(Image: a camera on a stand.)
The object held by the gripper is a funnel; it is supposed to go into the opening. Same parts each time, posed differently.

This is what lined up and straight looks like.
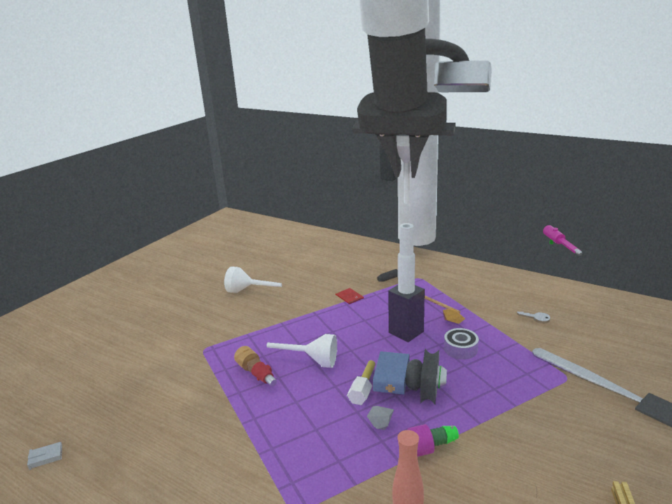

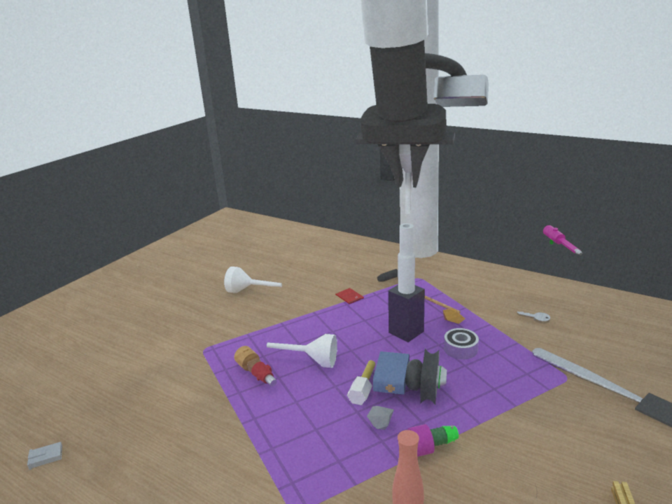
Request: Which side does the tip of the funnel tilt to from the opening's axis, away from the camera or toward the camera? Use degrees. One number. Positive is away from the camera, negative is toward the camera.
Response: -10

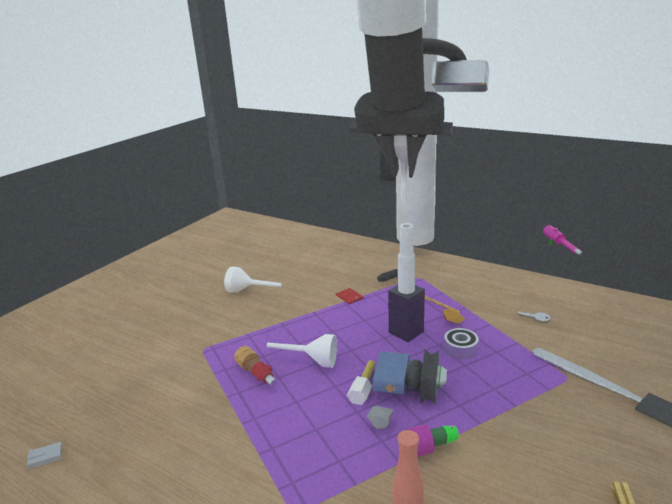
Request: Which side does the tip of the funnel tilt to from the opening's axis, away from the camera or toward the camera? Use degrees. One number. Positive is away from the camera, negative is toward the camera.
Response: 0

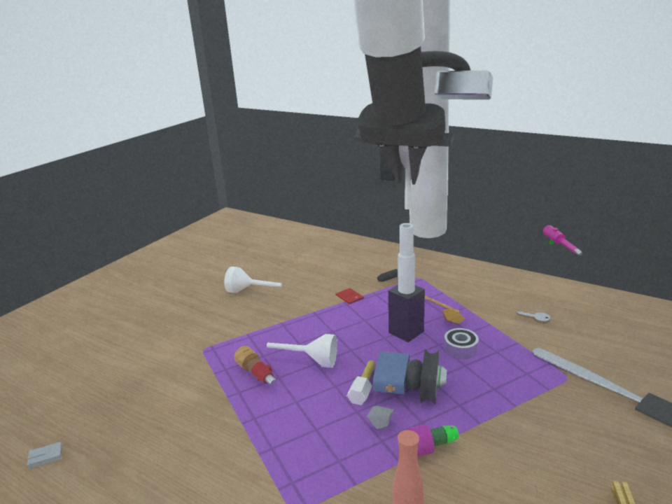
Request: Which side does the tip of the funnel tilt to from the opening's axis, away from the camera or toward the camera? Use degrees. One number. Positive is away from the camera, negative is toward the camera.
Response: -5

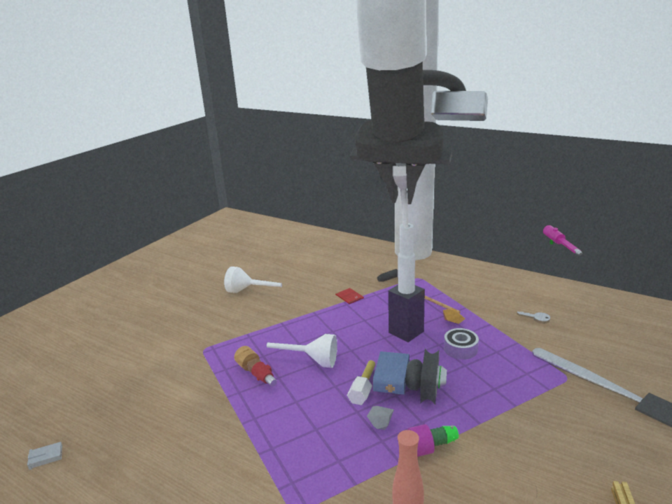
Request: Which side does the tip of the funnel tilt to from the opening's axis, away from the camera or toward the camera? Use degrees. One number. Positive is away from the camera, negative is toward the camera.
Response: 3

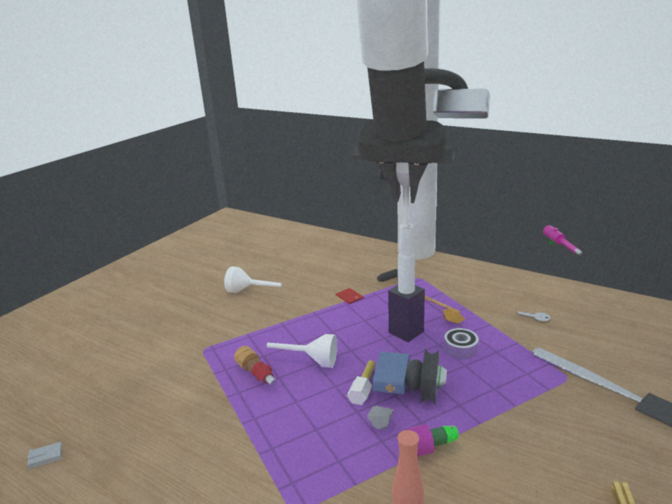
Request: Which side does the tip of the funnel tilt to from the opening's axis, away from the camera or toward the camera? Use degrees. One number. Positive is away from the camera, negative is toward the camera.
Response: 0

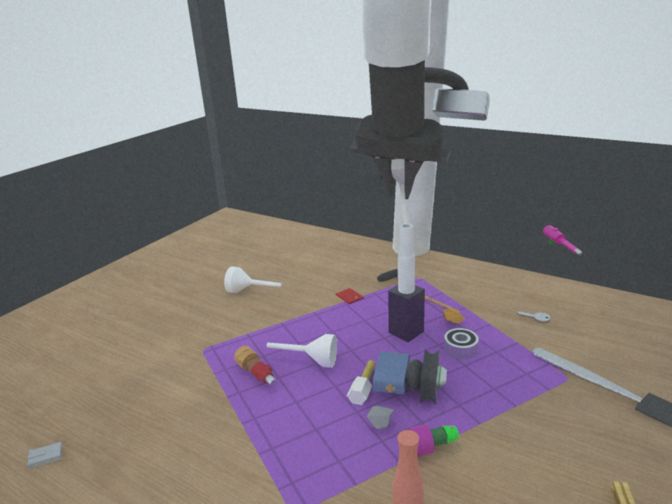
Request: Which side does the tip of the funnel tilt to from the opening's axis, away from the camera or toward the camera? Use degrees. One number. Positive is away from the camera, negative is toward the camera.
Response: -1

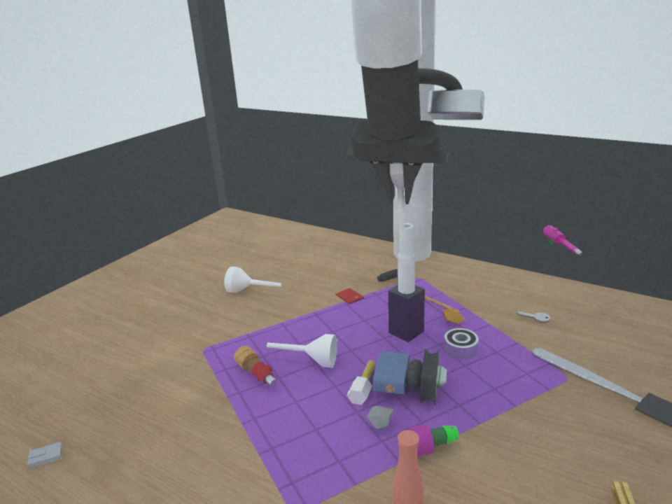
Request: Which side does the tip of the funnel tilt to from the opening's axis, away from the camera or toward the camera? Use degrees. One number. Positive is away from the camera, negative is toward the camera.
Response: 0
